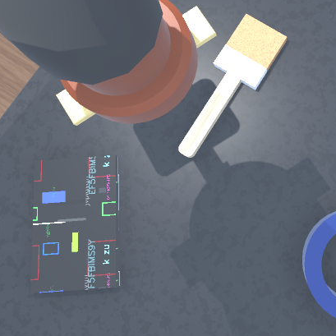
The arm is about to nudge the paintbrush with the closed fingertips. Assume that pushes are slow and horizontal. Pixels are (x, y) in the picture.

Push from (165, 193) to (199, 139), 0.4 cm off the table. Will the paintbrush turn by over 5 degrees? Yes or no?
No

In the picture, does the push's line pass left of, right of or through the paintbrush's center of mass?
Through it

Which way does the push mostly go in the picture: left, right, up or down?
up
